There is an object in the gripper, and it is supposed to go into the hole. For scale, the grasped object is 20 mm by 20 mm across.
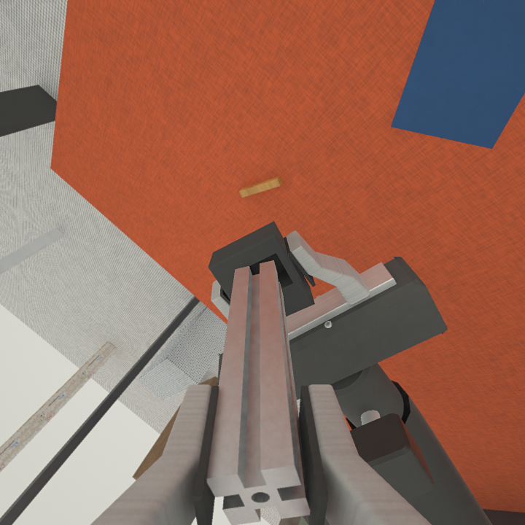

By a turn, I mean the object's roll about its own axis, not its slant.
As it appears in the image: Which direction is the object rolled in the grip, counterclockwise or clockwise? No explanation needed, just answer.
Counterclockwise
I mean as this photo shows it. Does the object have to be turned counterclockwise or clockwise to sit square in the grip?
Clockwise
